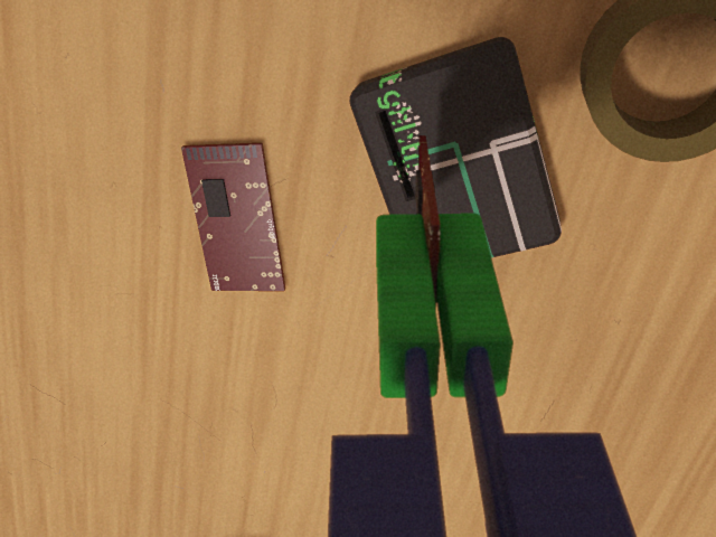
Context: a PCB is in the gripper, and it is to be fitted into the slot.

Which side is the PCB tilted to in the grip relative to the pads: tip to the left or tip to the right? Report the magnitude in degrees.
1 deg right
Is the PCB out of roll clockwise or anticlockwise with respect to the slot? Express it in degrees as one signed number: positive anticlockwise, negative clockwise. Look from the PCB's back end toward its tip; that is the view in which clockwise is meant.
-20
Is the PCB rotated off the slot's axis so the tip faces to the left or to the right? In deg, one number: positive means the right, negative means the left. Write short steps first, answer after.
Tip at (420, 182)
30 mm back along its center line: (427, 239)
If it were straight, that would be at (405, 233)
The difference has a component of 23.4 px to the right
At about 4.79 px/mm, that's 23.4 / 4.79 = 4.9 mm
Its back end leans asin(4.9 / 30) = 9° that way, so its tip points to the left
Final answer: -9
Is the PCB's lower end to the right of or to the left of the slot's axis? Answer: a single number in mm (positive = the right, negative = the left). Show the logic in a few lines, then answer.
Tip at (420, 182), slot at (396, 156)
Gap along the axis ≈ 15.1 mm
Pushed straight in, it lands at (427, 162)
Its miss has a component of 30.6 px to the right
Scale that way ≈ 3.78 px/mm
Offset = 30.6 / 3.78 = 8.1 mm
Final answer: 8.1
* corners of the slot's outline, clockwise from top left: (377, 113), (385, 111), (414, 197), (407, 199)
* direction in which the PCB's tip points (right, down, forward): [0.03, -0.50, 0.86]
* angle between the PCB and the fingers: 6 deg
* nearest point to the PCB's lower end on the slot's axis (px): (388, 176)
